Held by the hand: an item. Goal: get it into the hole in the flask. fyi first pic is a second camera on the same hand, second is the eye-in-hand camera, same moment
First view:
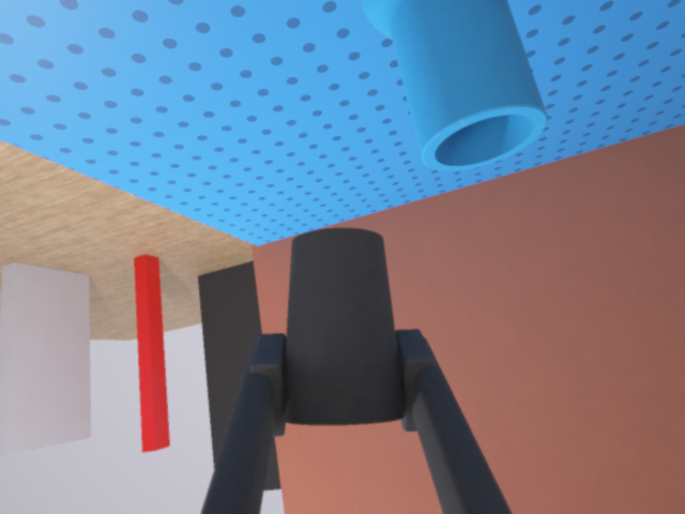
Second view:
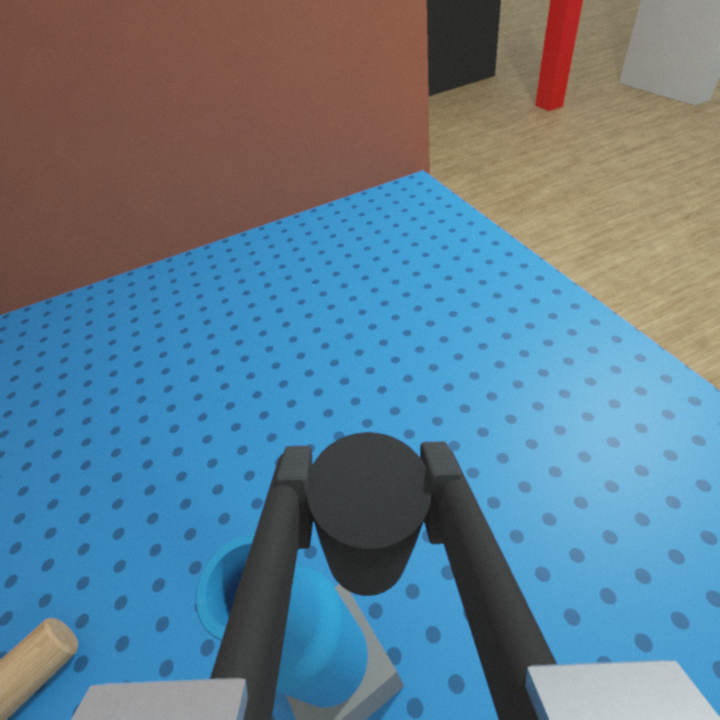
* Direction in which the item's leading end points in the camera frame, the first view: [-0.03, -0.96, 0.27]
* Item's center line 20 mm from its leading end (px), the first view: (340, 327)
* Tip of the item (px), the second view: (366, 552)
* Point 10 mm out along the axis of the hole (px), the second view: (233, 574)
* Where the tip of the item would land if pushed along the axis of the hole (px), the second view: (375, 574)
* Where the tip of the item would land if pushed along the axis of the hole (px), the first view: (323, 165)
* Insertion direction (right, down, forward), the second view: [0.14, 0.66, 0.74]
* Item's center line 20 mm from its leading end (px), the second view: (367, 522)
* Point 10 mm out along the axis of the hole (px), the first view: (493, 178)
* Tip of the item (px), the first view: (337, 242)
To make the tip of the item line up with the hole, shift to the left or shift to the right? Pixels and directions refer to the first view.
Right
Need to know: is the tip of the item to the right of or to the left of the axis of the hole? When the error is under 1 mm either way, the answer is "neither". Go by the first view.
Left
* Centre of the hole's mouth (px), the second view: (244, 583)
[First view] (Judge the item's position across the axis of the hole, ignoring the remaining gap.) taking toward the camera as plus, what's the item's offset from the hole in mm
+11.4 mm
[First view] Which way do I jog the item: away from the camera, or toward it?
away
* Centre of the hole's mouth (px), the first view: (482, 143)
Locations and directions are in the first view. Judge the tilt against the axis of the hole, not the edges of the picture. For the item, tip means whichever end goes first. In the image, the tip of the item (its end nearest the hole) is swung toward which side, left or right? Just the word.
right
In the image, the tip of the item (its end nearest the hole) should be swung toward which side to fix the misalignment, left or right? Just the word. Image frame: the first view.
left
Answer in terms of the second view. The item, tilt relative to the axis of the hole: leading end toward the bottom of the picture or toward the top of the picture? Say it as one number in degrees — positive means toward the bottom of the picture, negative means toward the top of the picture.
1
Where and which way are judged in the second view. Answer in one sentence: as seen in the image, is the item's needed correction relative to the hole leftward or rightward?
Its needed correction is leftward.
